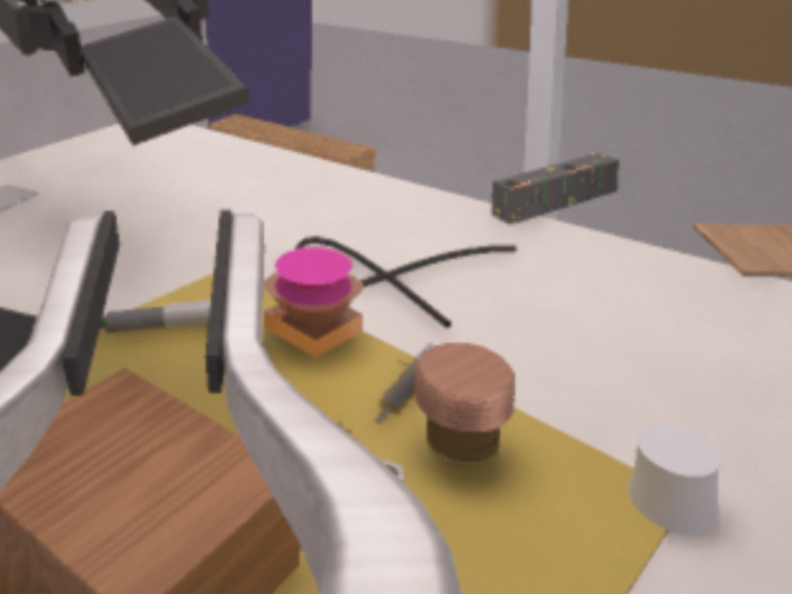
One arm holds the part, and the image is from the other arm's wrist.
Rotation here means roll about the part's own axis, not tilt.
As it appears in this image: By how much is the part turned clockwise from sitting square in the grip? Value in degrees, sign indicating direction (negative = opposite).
-6
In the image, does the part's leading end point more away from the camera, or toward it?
Toward
